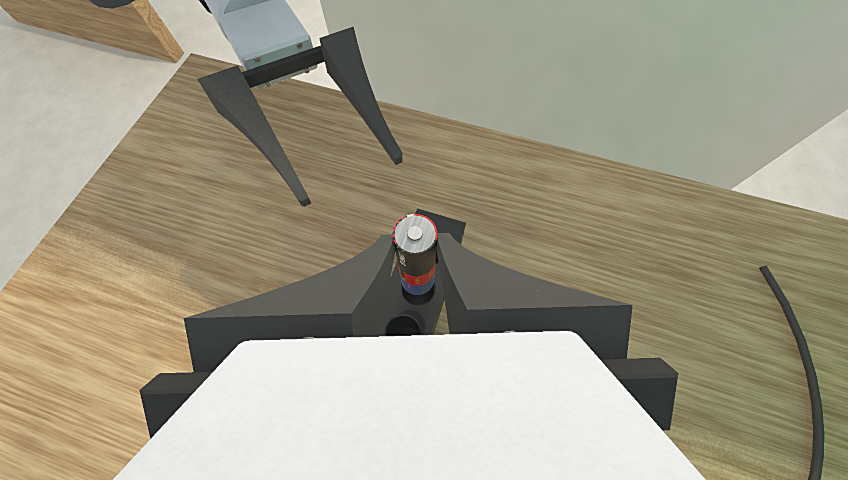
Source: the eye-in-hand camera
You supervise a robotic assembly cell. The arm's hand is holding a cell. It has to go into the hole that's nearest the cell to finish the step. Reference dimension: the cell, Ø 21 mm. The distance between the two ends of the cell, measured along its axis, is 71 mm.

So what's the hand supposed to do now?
It's lined up and straight, so slide it straight in.
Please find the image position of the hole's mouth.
[418, 288]
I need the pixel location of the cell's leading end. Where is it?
[417, 279]
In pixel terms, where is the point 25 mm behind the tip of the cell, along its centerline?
[416, 266]
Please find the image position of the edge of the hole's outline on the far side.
[417, 272]
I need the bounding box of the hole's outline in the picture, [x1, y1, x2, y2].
[401, 272, 434, 304]
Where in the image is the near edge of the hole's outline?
[419, 304]
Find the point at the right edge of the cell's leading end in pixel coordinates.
[434, 278]
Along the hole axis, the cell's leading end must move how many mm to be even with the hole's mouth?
21.5 mm
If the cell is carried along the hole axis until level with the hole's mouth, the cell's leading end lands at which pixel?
[418, 288]
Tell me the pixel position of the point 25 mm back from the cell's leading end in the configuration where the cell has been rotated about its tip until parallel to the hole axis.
[416, 266]
